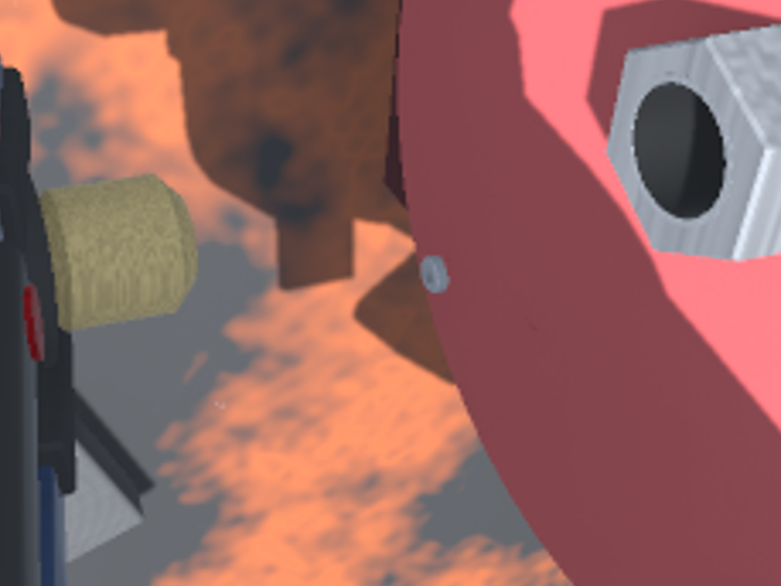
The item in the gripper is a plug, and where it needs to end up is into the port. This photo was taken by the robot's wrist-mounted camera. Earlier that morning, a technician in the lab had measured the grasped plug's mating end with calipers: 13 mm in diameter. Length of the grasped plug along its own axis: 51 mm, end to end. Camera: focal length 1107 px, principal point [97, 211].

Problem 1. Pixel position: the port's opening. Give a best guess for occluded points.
[676, 151]

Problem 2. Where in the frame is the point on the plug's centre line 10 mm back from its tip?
[76, 256]

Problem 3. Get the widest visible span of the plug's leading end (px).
97 px

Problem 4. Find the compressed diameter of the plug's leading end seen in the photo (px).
28 px

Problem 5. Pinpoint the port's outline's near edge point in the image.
[724, 142]

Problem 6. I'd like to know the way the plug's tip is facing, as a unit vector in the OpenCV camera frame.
[0.96, -0.15, 0.22]

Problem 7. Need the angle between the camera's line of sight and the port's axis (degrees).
55°

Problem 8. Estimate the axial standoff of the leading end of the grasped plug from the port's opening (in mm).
51 mm

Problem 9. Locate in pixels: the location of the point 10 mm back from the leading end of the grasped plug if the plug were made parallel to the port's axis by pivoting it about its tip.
[75, 258]

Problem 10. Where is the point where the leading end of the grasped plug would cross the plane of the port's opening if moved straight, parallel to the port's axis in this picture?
[678, 150]

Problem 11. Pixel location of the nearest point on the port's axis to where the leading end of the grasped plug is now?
[180, 240]

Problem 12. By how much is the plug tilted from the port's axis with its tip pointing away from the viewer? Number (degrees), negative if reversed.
+5
